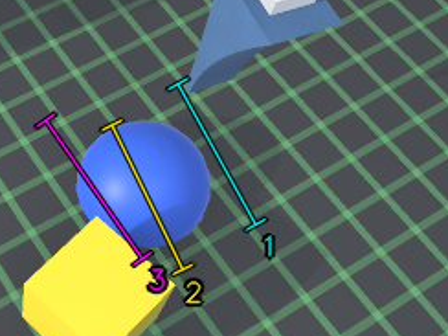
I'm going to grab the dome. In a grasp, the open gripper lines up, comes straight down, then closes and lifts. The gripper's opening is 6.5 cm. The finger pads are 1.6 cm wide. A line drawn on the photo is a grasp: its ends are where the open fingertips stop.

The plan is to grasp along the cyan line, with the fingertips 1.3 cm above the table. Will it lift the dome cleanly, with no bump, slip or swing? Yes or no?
No
